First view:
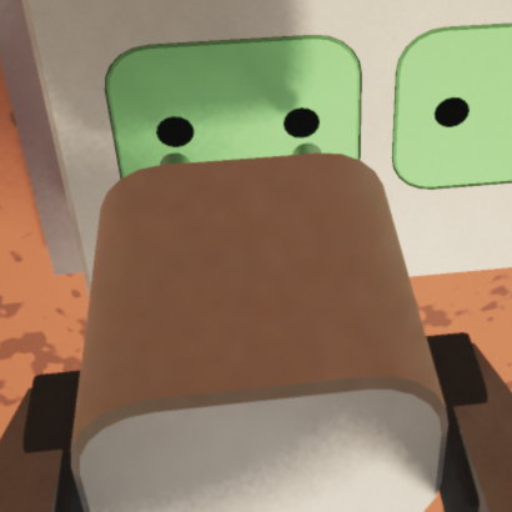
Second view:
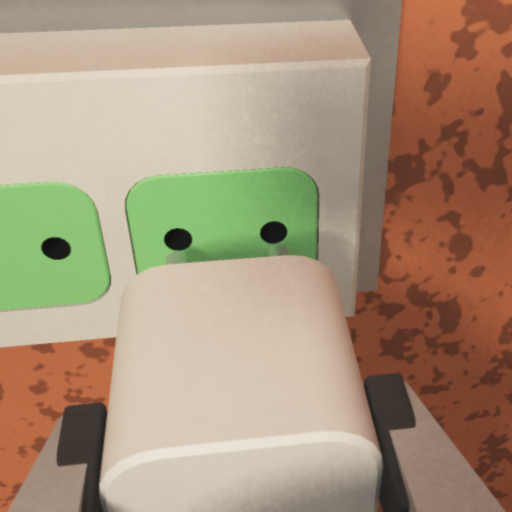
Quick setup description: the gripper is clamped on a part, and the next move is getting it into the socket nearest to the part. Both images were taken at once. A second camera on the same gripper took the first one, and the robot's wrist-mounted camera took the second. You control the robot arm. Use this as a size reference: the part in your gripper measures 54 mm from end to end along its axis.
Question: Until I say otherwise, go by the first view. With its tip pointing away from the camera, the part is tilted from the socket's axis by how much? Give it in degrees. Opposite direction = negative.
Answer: 0
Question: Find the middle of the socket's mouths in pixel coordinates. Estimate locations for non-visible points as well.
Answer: (238, 127)
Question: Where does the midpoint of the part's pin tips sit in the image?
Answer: (241, 158)
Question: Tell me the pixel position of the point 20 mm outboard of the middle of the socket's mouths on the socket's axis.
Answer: (245, 210)
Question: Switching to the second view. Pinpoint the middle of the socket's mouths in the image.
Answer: (226, 236)
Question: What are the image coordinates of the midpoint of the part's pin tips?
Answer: (227, 255)
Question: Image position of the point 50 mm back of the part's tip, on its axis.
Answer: (244, 479)
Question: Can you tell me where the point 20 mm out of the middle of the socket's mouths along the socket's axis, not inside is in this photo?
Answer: (231, 301)
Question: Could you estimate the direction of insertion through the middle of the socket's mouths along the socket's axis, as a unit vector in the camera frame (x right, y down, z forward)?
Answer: [-0.14, -0.59, 0.79]
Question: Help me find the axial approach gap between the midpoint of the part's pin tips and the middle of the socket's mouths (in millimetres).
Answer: 7.1 mm
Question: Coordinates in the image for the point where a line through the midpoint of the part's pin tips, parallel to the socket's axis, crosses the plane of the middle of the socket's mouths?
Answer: (226, 233)
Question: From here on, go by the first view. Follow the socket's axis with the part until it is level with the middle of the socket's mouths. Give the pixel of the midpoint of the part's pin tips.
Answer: (239, 130)
